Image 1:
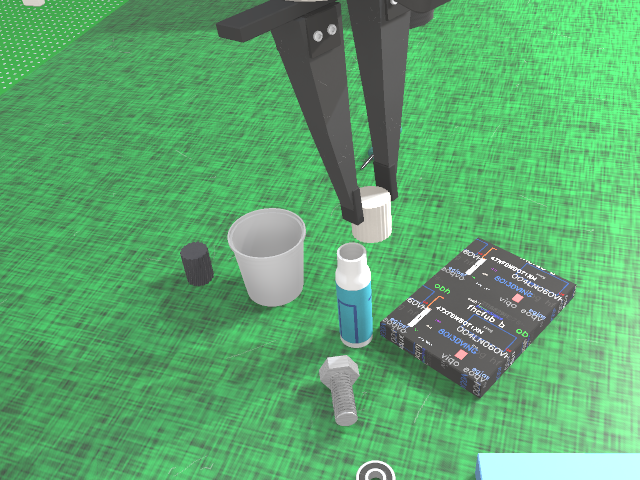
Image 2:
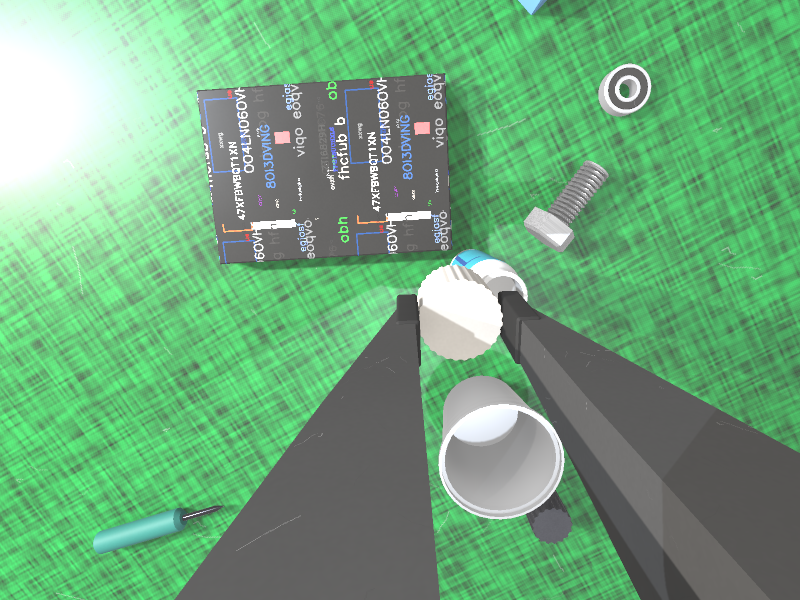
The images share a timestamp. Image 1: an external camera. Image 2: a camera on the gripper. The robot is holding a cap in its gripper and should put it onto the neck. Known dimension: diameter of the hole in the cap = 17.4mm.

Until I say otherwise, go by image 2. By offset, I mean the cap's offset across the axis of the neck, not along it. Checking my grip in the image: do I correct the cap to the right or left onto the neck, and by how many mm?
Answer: Right, 16 mm
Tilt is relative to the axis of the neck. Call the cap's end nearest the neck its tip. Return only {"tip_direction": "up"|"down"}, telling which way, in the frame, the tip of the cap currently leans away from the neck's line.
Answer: {"tip_direction": "up"}
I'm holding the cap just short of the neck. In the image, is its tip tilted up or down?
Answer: Up
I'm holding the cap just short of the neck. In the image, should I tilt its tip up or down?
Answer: Down
